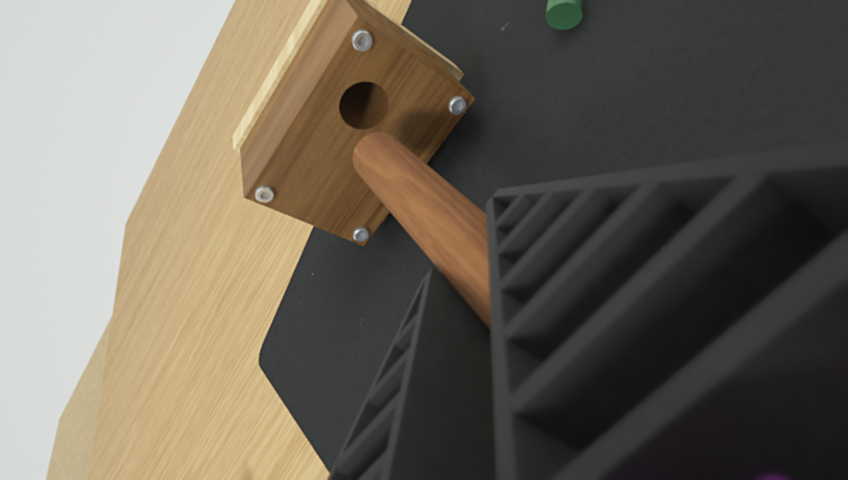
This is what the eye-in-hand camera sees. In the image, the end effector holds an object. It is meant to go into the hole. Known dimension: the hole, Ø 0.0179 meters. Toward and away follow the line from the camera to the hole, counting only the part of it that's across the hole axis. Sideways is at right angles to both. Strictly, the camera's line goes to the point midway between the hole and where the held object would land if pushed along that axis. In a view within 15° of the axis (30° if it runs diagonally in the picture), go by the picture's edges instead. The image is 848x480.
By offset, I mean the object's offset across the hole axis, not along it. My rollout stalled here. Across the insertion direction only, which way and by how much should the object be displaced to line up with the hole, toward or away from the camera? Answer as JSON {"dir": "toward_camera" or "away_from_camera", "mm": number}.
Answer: {"dir": "toward_camera", "mm": 5.0}
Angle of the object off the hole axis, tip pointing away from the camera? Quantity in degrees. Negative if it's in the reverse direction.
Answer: 6
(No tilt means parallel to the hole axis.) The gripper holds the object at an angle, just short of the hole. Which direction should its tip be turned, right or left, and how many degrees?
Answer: Right, 9 degrees
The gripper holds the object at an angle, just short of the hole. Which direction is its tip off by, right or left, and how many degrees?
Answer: Left, 9 degrees
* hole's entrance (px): [364, 106]
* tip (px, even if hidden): [375, 154]
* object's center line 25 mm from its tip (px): [403, 183]
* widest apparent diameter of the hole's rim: 51 px
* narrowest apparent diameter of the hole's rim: 47 px
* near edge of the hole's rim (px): [353, 84]
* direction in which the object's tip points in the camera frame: [-0.40, -0.45, 0.80]
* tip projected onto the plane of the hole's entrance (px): [359, 122]
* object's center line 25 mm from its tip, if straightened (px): [395, 196]
